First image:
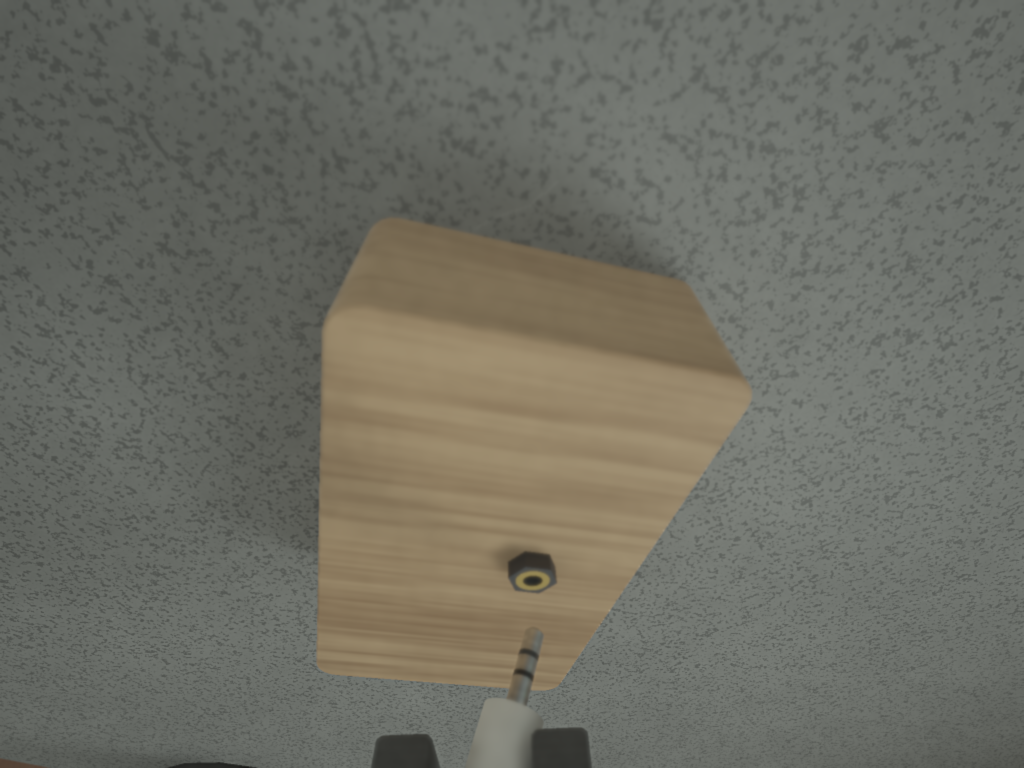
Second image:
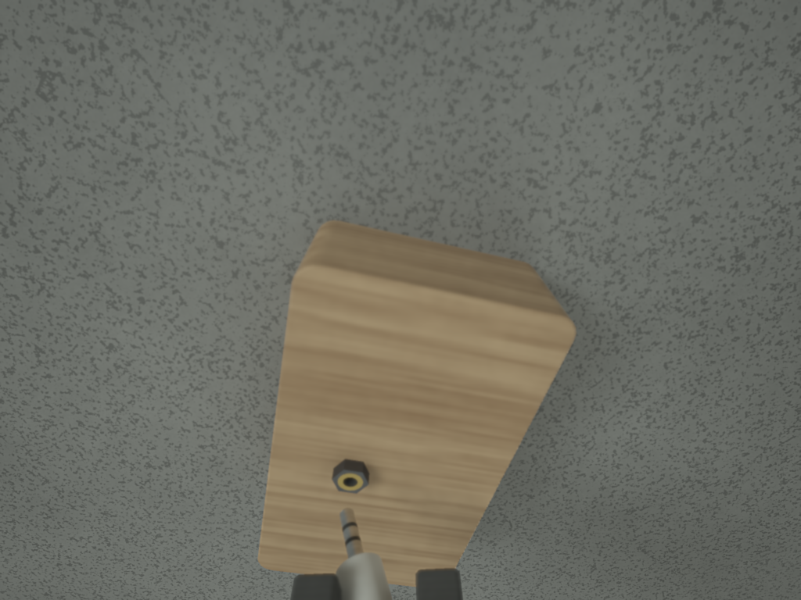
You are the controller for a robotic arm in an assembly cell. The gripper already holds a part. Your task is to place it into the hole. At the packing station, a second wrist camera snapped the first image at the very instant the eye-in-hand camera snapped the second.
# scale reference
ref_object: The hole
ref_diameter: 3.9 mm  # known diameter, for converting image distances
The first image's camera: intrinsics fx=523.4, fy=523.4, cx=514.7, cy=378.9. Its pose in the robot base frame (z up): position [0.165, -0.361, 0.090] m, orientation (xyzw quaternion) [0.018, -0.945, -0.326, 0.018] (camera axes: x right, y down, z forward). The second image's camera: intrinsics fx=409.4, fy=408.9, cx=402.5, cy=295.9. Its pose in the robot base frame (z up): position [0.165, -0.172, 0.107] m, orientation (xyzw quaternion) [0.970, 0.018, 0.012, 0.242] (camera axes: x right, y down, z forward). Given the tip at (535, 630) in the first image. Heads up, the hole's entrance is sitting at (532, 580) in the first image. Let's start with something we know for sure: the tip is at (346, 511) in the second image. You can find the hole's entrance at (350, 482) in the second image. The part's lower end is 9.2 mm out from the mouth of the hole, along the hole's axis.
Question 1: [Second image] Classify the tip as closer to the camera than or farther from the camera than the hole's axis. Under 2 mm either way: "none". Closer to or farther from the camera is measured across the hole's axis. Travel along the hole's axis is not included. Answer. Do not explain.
none
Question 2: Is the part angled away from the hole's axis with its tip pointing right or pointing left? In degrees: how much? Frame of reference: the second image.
17 degrees left
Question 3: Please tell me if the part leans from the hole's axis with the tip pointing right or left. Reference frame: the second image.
Left
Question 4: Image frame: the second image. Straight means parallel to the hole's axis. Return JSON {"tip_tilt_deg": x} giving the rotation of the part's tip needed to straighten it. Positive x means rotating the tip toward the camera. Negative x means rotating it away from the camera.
{"tip_tilt_deg": 3}
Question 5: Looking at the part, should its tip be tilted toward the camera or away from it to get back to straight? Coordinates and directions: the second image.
toward
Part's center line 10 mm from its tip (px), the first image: (520, 687)
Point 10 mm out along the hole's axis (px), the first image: (535, 631)
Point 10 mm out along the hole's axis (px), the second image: (346, 517)
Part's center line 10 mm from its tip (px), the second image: (354, 550)
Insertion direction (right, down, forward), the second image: [-0.01, -0.47, 0.88]
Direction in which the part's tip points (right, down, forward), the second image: [-0.31, -0.43, 0.85]
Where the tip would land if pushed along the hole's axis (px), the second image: (349, 478)
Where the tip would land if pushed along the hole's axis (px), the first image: (532, 584)
